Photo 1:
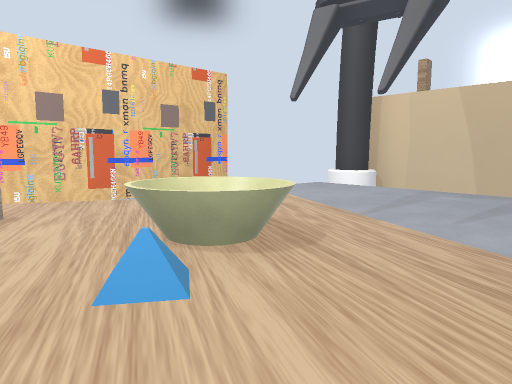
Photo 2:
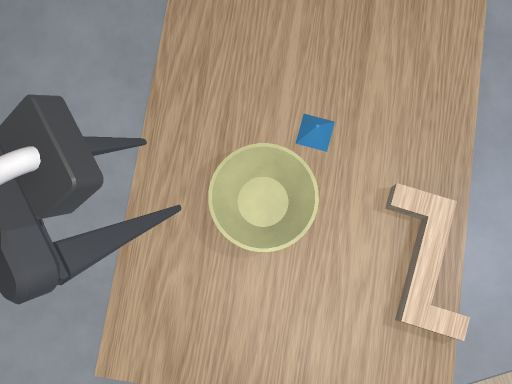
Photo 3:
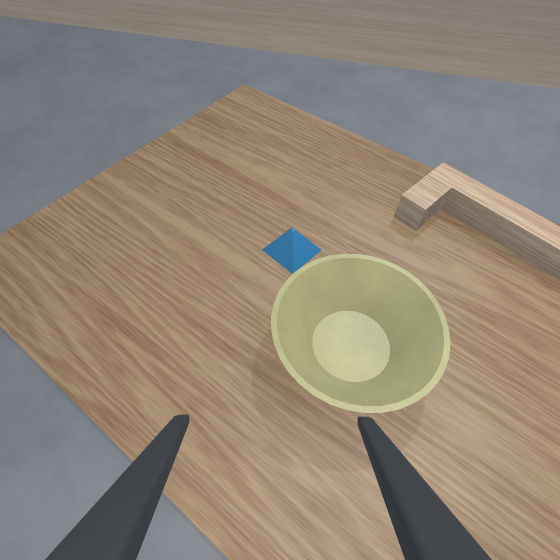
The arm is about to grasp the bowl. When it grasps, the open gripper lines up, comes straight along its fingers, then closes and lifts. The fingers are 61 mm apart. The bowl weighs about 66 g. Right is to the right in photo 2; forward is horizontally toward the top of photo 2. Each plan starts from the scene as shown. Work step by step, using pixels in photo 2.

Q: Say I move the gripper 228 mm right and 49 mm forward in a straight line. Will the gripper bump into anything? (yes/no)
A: Path of the gripper's tip: (162, 174) to (424, 119)
Height above the table: 93 mm to 93 mm
Nothing is in the way.
Answer: no

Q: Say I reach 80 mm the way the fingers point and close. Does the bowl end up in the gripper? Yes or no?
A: Open fingertips: (209, 132) and (238, 186)
Their height above the table: 36 mm
Way in: clear.
Between the pads: nothing. They close 1 mm short of it.
Answer: No
